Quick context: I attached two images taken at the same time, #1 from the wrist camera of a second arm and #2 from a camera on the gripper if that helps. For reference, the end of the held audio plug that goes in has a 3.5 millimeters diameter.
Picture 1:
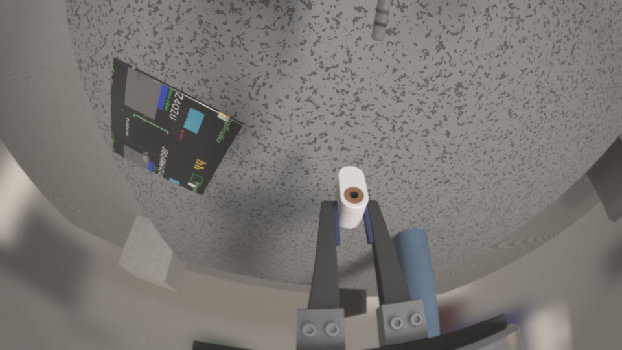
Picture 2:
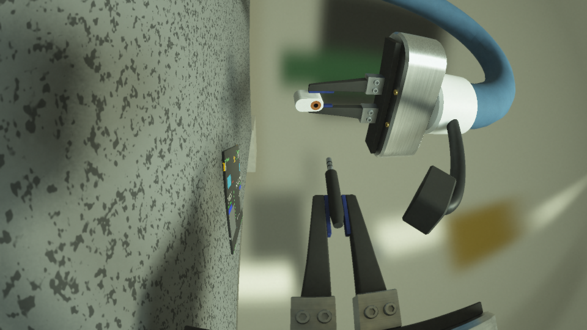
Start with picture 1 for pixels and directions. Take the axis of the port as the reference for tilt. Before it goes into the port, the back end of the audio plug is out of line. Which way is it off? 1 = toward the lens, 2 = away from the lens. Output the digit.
2
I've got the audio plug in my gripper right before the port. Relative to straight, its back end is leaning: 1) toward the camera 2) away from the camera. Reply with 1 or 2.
2
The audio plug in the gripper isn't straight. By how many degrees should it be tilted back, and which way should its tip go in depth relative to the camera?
7.0°, tip away from the camera
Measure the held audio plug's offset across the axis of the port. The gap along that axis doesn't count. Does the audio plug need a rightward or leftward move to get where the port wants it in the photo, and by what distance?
Rightward, 2.1 mm
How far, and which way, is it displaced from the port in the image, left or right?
2.1 mm left
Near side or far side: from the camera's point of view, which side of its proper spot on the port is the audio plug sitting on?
Far side
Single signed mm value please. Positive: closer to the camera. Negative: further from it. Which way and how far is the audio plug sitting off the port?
-1.2
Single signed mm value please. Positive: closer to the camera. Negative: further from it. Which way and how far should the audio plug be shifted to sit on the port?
1.2
